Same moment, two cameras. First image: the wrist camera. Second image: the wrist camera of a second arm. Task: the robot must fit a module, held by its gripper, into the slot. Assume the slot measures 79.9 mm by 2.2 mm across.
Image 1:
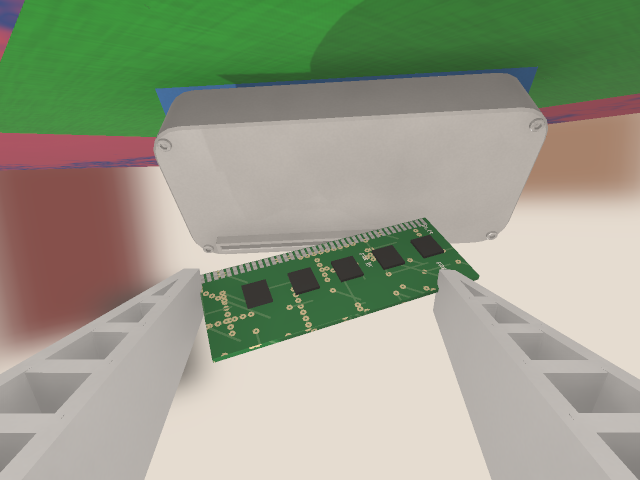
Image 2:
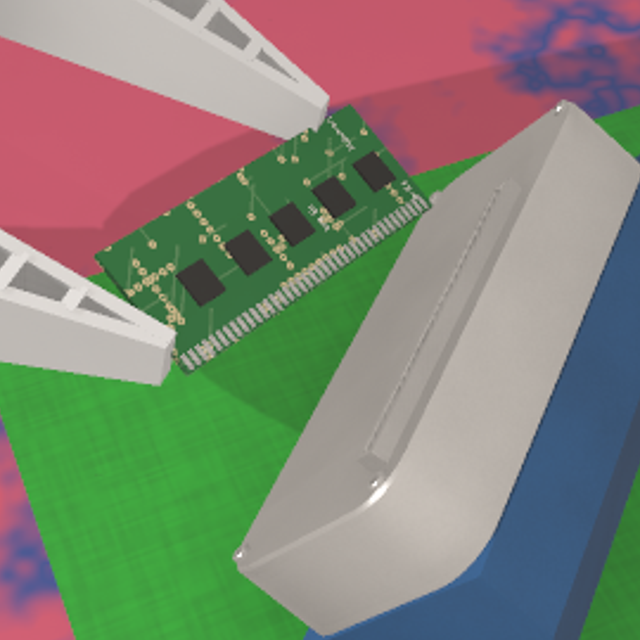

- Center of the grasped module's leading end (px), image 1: (319, 245)
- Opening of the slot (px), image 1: (320, 243)
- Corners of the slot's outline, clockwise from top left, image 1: (224, 246), (416, 237), (416, 240), (225, 250)
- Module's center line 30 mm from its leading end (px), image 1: (356, 312)
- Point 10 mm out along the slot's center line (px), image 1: (320, 263)
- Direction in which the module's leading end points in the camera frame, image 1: [-0.35, -0.62, 0.70]
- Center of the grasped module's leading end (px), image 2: (319, 285)
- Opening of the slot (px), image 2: (438, 307)
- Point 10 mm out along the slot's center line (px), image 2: (403, 277)
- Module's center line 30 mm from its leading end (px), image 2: (233, 178)
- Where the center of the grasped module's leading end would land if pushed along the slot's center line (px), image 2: (384, 340)
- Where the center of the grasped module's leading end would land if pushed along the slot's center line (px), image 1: (319, 205)

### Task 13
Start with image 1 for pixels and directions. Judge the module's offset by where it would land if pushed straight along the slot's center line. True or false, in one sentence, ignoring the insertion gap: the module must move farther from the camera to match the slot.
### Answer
True, it must move farther from the camera.

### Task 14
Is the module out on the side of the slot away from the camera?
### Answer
No

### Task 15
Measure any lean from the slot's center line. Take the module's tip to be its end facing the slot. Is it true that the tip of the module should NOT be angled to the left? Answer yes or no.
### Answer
yes

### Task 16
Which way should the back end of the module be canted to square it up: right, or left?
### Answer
It should be canted left.

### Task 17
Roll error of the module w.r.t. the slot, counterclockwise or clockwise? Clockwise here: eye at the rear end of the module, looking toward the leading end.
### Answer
Clockwise

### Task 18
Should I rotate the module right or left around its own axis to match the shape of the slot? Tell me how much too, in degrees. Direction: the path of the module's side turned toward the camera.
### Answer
Left, 4°

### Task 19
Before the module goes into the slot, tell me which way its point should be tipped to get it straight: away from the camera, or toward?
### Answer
Toward

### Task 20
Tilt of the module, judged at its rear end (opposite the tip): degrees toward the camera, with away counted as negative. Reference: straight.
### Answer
8°
